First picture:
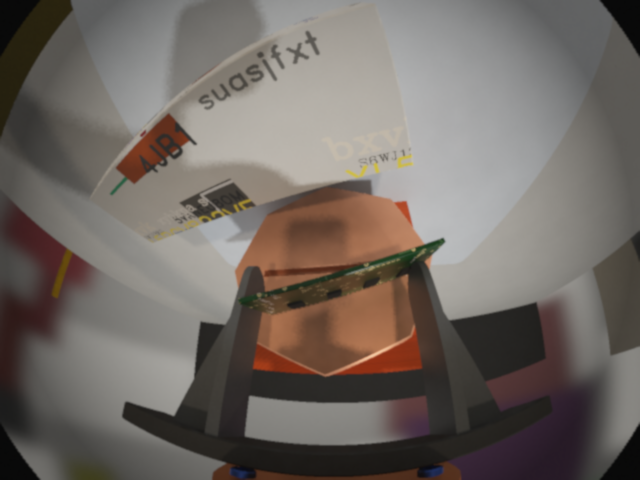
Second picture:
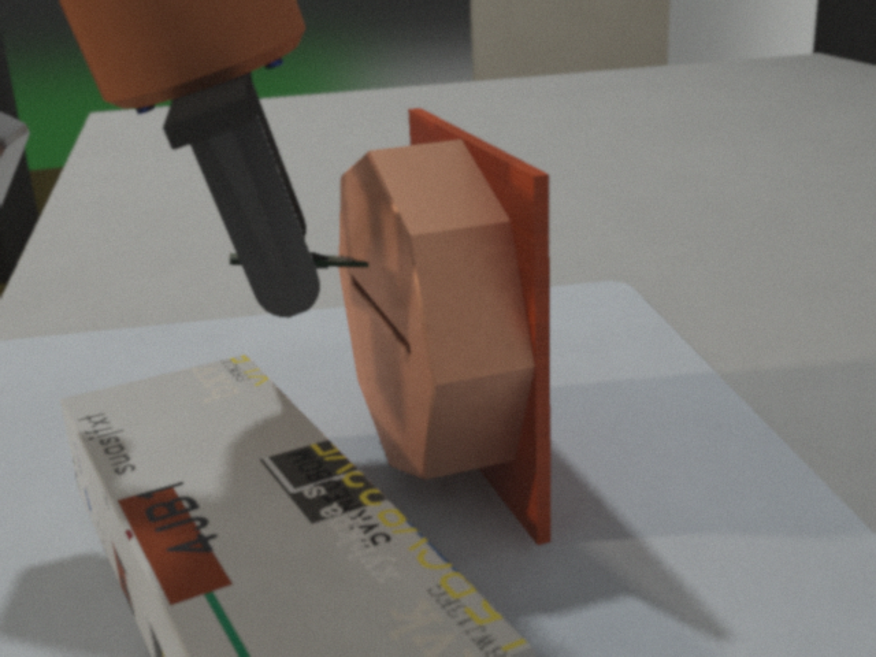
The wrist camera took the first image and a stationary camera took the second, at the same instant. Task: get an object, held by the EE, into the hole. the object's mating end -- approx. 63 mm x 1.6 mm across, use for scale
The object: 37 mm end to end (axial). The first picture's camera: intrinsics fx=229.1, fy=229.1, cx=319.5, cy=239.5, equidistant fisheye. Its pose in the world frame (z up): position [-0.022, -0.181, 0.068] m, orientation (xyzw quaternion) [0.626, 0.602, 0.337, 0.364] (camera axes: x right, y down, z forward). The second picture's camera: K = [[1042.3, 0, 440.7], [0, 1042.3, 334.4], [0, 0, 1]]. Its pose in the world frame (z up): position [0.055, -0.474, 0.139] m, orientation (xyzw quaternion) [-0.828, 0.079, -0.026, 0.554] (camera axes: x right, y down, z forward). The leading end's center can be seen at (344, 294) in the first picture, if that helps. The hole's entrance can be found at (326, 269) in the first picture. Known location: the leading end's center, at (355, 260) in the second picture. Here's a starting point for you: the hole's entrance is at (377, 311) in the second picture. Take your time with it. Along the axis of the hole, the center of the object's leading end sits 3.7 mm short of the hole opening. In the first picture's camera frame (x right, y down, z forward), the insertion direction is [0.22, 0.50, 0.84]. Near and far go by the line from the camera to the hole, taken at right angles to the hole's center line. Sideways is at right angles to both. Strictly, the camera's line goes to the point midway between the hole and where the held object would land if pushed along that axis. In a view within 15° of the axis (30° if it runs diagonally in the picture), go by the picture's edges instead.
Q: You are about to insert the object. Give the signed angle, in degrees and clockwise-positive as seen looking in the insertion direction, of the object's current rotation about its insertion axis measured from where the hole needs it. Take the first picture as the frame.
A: -15°

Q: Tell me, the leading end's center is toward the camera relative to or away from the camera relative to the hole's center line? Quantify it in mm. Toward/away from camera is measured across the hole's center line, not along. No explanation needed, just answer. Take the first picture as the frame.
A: 16 mm toward

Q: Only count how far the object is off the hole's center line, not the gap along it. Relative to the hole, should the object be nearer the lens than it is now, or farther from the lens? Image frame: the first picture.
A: Farther

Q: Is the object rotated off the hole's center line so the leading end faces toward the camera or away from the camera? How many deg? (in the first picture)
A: 10° away

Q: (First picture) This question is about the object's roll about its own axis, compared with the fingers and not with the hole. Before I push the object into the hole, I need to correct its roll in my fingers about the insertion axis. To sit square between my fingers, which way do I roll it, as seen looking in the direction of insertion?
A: Clockwise

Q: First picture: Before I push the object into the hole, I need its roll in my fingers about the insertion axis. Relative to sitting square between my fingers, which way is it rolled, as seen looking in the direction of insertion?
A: Counterclockwise
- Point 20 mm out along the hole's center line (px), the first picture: (316, 249)
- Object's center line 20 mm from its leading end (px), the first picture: (345, 284)
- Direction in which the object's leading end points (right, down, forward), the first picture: [0.07, 0.40, 0.92]
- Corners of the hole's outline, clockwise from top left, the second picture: (350, 274), (410, 345), (410, 356), (351, 283)
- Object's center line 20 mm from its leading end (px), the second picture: (288, 259)
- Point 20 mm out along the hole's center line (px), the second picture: (312, 322)
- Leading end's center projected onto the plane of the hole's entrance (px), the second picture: (367, 259)
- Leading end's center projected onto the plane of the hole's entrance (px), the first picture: (345, 296)
